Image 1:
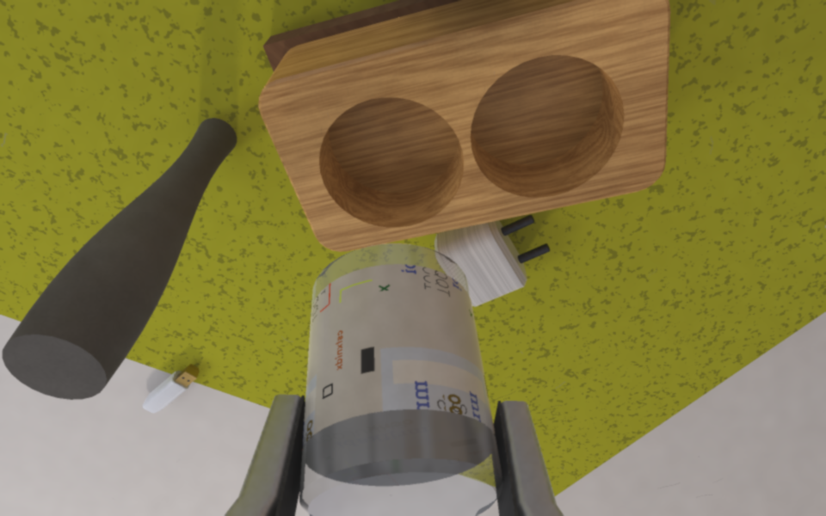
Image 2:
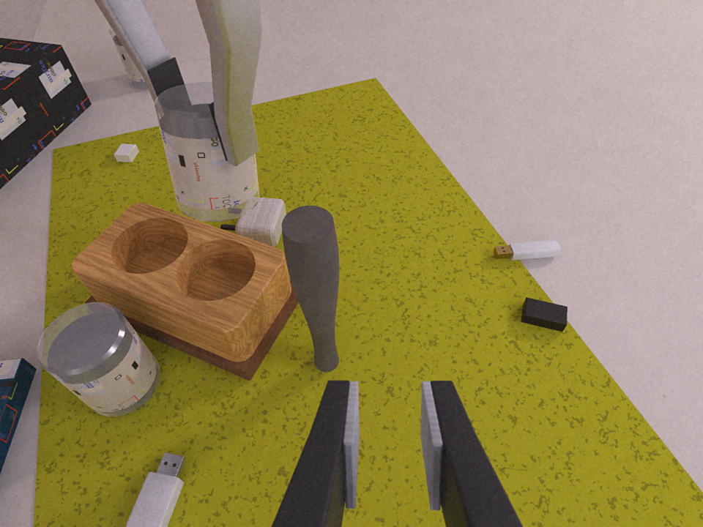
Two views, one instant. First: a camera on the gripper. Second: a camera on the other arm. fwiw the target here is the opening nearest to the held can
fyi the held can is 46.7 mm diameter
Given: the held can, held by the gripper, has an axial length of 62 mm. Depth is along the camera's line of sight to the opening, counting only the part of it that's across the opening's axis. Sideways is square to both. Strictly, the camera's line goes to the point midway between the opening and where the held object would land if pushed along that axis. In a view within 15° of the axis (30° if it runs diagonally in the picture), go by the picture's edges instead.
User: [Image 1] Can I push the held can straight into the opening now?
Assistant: No. Swing the held can's rear end 6° left and 11° toward the camera, pivoting on its leading end. Shift the held can 3 mm left and 18 mm toward the camera. Then slide it straight in.
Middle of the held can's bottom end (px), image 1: (390, 291)
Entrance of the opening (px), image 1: (391, 167)
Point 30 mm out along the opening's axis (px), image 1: (387, 214)
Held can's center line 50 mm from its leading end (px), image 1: (400, 454)
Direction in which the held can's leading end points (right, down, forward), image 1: [-0.07, -0.75, 0.66]
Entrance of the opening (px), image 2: (216, 268)
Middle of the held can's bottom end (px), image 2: (219, 201)
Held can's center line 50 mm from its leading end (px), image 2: (206, 119)
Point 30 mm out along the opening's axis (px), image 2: (203, 237)
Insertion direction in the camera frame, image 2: [0.02, 0.63, 0.78]
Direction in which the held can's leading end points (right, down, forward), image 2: [-0.04, 0.77, 0.63]
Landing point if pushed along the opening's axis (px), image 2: (236, 250)
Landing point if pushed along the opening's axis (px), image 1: (395, 211)
